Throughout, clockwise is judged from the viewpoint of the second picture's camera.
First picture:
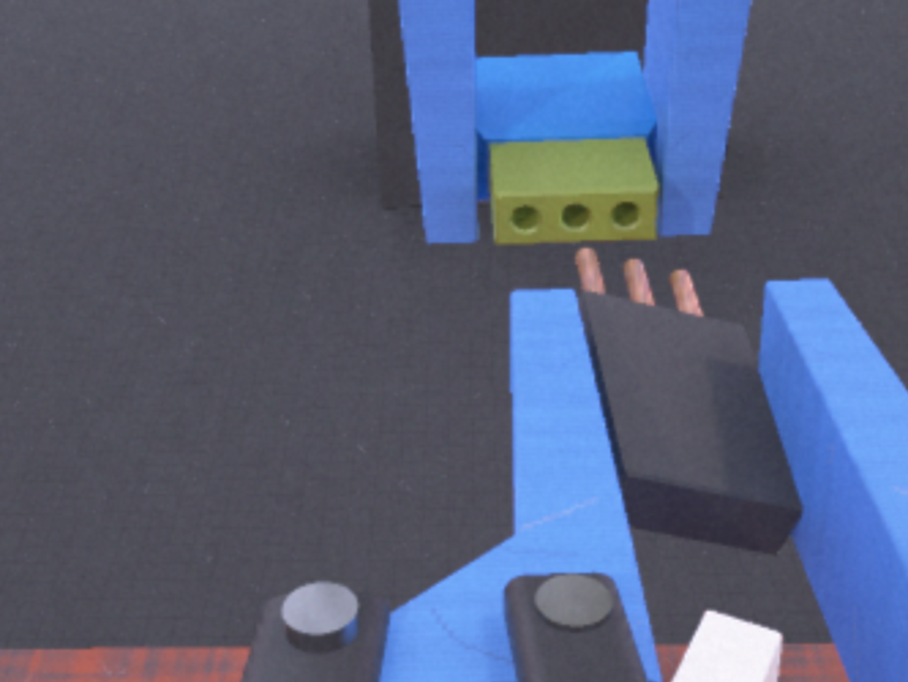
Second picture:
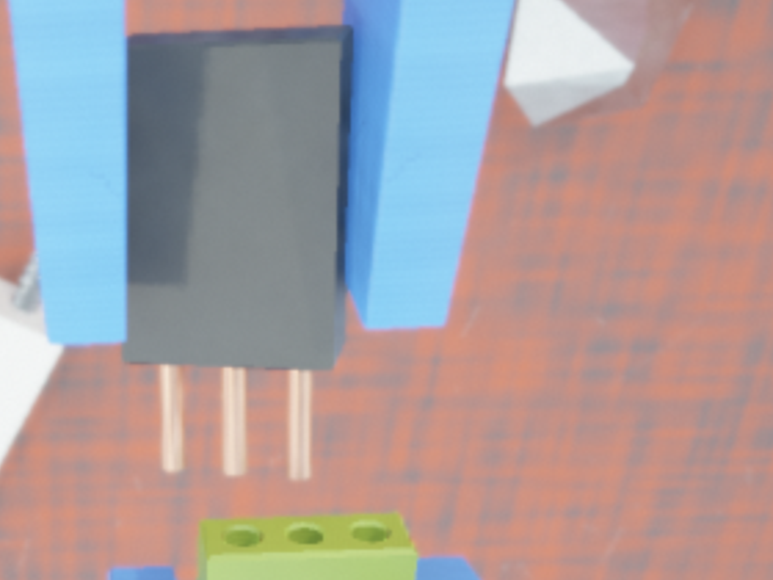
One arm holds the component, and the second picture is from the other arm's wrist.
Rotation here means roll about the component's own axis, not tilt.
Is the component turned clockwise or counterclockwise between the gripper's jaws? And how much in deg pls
Clockwise, 20°
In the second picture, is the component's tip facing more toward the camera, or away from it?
Away
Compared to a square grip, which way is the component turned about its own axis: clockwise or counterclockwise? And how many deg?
Clockwise, 20°
